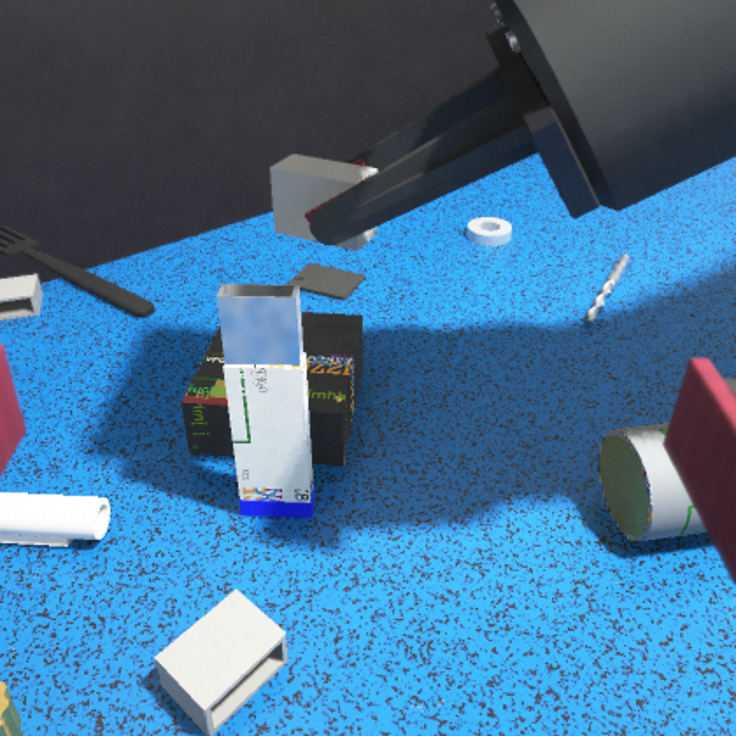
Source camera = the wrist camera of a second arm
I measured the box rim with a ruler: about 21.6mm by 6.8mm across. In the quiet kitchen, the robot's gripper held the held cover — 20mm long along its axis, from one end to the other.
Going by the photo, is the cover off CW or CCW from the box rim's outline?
It's off 24° CW.

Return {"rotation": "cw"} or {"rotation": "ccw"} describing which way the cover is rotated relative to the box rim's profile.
{"rotation": "cw"}

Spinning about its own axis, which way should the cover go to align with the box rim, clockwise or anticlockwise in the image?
It should go anticlockwise.

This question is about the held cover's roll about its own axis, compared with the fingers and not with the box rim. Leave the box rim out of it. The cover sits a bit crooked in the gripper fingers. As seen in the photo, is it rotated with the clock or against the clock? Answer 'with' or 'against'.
with

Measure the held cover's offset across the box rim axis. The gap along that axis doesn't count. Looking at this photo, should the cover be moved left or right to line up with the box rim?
It should be moved left.

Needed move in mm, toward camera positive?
14.0 mm

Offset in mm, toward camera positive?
-14.0 mm

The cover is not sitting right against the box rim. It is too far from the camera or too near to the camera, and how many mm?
Too far from the camera, by 14.0 mm.
